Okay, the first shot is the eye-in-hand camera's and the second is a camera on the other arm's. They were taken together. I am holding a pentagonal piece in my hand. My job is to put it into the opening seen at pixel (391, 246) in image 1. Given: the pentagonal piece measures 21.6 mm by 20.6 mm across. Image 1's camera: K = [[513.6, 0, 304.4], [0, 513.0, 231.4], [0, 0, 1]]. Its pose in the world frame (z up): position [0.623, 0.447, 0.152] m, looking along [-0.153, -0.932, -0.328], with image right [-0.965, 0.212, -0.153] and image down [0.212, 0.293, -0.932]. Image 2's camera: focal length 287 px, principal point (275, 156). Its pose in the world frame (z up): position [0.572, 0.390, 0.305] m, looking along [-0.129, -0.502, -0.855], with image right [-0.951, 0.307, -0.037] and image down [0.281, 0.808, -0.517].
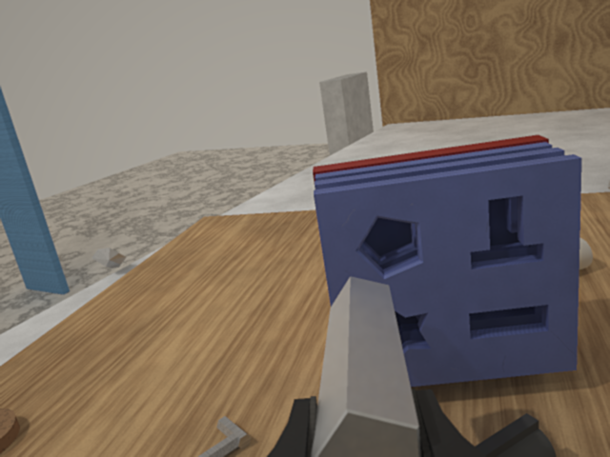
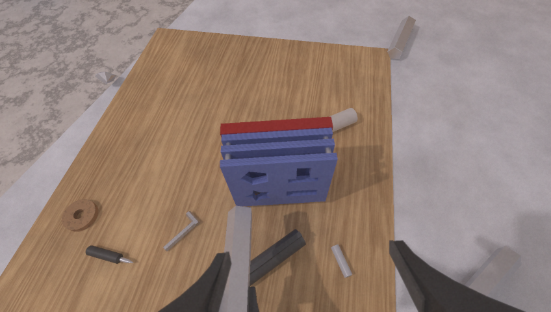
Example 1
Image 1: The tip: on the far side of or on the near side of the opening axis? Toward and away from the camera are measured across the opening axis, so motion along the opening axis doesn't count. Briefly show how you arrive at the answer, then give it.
Image 1: tip at (363, 305), opening at (391, 246)
Image 2: tip at (241, 211), opening at (255, 178)
Let g be the gap along the axis, d the offset away from image 1's camera, and s the offset to the right in image 1
s ≈ -14.5 mm
In image 1 it looks 16.5 mm out along the axis: 0.38 g + 0.92 d + 0.09 s = 16.5
In image 2 it looks 28.4 mm out along the axis: 0.89 g + 0.45 d - 0.08 s = 28.4
Solving: g = 26.3 mm, d = 8.5 mm
Answer: Far side

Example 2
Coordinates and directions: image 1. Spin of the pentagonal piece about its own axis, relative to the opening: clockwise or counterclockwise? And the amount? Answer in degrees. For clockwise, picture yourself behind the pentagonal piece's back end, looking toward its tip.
Clockwise, 2 deg

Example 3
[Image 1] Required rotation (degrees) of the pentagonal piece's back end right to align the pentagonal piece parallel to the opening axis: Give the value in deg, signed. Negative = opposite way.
1

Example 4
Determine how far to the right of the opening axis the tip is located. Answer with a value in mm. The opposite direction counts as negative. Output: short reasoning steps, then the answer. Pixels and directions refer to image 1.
Tip at (363, 305), opening at (391, 246)
Gap along the axis ≈ 26.4 mm
Pushed straight in, it lands at (359, 273)
Its miss has a component of 37.6 px left
Scale that way ≈ 2.6 px/mm
Offset = 37.6 / 2.6 = 14.5 mm
Answer: -14.5

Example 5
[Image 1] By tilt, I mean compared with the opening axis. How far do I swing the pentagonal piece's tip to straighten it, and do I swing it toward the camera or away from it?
8°, toward the camera

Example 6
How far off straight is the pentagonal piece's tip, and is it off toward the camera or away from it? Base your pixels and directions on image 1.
8°, away from the camera

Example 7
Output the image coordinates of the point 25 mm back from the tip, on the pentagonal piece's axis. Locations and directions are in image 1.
(364, 334)

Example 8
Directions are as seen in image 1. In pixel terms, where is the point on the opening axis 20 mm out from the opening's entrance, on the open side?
(398, 267)

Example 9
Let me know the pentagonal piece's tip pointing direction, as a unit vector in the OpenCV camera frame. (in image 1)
[0.09, -0.20, 0.97]

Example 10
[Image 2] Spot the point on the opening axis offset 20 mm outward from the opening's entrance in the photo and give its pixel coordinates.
(255, 199)

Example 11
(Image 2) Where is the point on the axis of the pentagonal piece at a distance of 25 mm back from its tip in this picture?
(239, 238)

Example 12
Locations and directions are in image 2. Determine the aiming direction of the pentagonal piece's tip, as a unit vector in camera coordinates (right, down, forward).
[-0.02, -0.77, 0.63]

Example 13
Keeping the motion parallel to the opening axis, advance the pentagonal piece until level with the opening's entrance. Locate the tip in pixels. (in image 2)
(241, 184)

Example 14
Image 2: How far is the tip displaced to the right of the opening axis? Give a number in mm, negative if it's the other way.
-12.5
